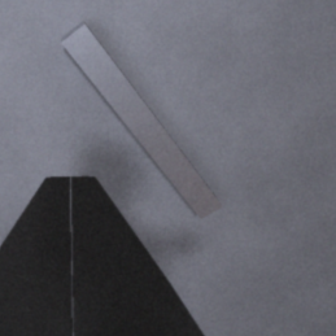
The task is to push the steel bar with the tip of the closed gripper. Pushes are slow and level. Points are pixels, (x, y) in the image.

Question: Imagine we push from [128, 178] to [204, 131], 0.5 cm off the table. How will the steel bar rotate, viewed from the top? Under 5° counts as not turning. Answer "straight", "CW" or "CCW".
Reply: CCW
